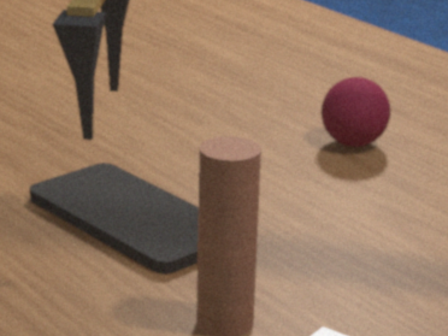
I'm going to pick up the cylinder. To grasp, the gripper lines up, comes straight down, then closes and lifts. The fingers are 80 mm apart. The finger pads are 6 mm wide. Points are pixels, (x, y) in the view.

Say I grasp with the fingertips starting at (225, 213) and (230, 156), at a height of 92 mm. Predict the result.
It's held firmly, and lifts cleanly.
